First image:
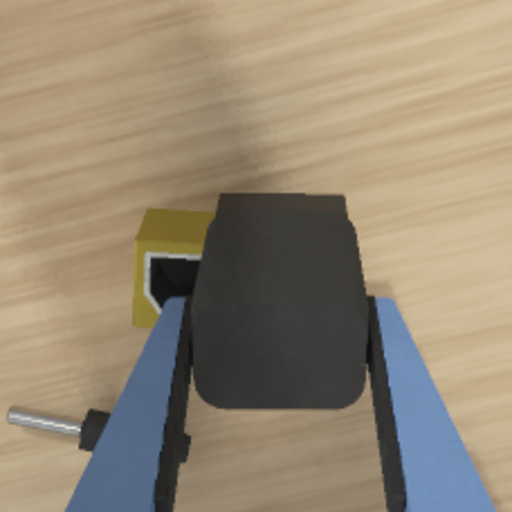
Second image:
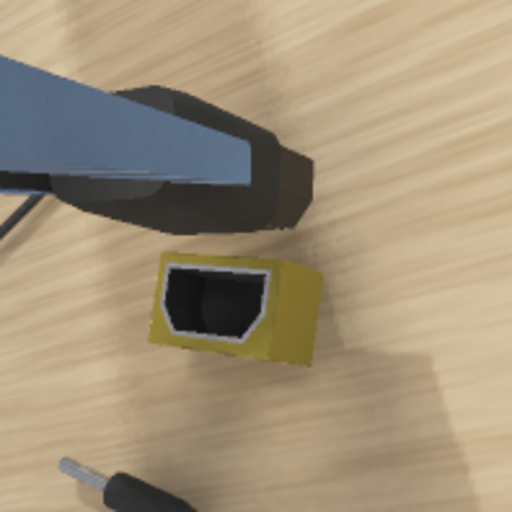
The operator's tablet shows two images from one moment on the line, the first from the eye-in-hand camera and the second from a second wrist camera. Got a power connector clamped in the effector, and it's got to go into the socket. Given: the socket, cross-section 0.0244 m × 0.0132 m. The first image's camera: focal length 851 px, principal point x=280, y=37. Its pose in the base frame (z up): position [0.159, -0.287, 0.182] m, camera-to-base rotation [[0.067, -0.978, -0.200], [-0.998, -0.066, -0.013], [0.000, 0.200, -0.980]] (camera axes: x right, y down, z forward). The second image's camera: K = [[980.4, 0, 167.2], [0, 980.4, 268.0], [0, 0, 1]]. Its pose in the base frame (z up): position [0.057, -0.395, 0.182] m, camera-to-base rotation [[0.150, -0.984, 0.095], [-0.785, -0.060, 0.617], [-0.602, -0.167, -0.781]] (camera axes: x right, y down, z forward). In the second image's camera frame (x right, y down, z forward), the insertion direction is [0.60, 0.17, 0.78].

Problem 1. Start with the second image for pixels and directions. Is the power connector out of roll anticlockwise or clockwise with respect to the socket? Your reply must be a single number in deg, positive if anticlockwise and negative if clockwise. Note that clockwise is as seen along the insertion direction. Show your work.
Across its tip, its midline runs from x=256, y=230 to x=260, y=165
Matched to the socket, that would run from x=254, y=230 to x=262, y=165
So it's rolled about 4° anticlockwise
Answer: 4
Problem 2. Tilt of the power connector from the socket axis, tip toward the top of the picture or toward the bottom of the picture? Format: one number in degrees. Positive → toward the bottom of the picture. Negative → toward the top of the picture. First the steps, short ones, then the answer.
Tip at x=258, y=197
10 mm back along its center line: x=228, y=187
If it were straight, that would be at x=229, y=185
The difference has a component of 1.9 px toward the bottom of the picture
At about 5.46 px/mm, that's 1.9 / 5.46 = 0.3 mm
Its tail end leans asin(0.3 / 10) = 2° that way, so its tip points toward the top of the picture
Answer: -2
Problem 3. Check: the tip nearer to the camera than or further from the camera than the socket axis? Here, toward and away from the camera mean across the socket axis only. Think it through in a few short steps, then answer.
The second image: tip at x=258, y=197, socket at x=211, y=302
The first image: tip at x=282, y=223, socket at x=207, y=289
Let g be the gap along the axis, d the offset away from the second image's camera, and s the offset downward in the second image
s ≈ -22.6 mm
In the second image it looks -3.9 mm out along the axis: 0.58 g + 0.81 d + 0.08 s = -3.9
In the first image it looks 12.1 mm across the axis (right is positive): -0.99 d - 0.11 s = 12.1
Solving: g = 10.0 mm, d = -9.7 mm
Answer: nearer
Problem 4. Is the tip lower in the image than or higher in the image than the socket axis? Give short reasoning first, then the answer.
Tip at x=258, y=197, socket at x=211, y=302
Gap along the axis ≈ 9.9 mm
Pushed straight in, it lands at x=284, y=208
Its miss has a component of 111.6 px toward the top of the picture
Scale that way ≈ 4.93 px/mm
Offset = 111.6 / 4.93 = 22.6 mm
Answer: higher
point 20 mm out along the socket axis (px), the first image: x=198, y=341
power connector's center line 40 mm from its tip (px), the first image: x=279, y=343
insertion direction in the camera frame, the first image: [0.00, -0.20, 0.98]
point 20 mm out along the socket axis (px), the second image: x=152, y=287
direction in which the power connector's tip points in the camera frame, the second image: [0.61, 0.13, 0.78]
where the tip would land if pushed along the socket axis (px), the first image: x=281, y=203
